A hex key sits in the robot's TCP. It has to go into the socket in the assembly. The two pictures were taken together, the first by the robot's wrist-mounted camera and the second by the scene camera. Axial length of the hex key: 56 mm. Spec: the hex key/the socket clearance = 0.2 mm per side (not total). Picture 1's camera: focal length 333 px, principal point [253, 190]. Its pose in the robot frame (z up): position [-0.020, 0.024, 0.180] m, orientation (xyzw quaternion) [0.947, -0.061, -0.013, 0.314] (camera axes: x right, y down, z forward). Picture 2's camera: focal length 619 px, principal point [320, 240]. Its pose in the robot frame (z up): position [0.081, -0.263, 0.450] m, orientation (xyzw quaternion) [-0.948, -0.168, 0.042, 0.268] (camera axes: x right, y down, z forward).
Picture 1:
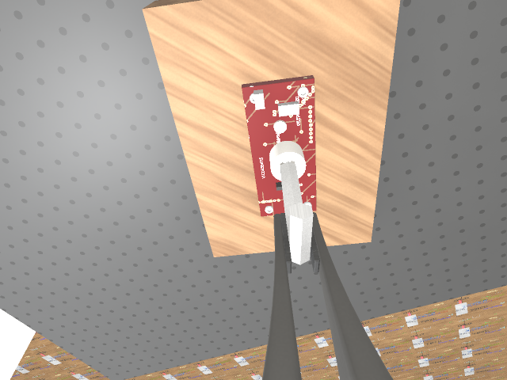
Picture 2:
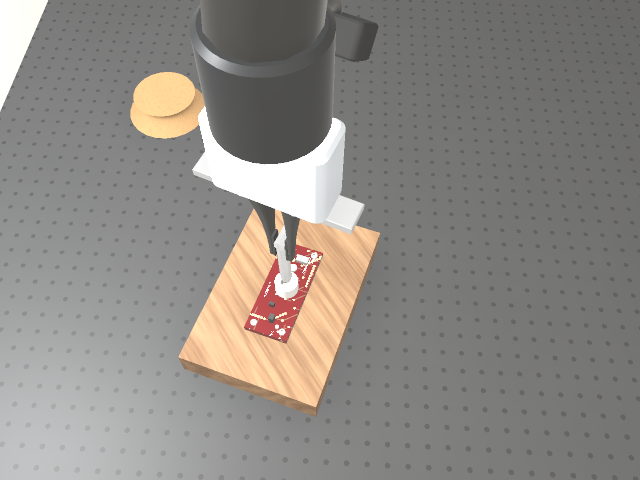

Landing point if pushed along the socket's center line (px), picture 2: [286, 279]
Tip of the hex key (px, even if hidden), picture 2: [286, 277]
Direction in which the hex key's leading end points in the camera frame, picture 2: [0.01, 0.51, 0.86]
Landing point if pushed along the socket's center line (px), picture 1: [287, 165]
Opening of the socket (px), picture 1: [288, 167]
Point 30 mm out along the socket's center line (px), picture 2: [284, 261]
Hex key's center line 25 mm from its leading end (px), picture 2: [284, 261]
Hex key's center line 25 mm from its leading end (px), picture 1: [292, 200]
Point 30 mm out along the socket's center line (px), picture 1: [295, 205]
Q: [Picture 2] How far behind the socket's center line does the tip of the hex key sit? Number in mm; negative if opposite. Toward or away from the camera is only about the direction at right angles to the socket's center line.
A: 1.4
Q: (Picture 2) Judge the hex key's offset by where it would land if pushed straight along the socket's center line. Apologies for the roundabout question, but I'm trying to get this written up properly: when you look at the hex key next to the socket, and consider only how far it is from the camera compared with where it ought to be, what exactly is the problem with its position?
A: It's too far from the camera
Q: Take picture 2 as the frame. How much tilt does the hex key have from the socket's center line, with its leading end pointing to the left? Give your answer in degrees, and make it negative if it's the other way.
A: -1.5
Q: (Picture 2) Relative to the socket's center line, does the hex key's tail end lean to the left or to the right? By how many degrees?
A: Left, 1.5 degrees
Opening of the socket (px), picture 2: [286, 281]
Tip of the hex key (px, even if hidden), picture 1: [288, 168]
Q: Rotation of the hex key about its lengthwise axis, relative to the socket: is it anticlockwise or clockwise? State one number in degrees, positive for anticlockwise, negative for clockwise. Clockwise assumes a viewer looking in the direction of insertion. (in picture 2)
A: -4.2
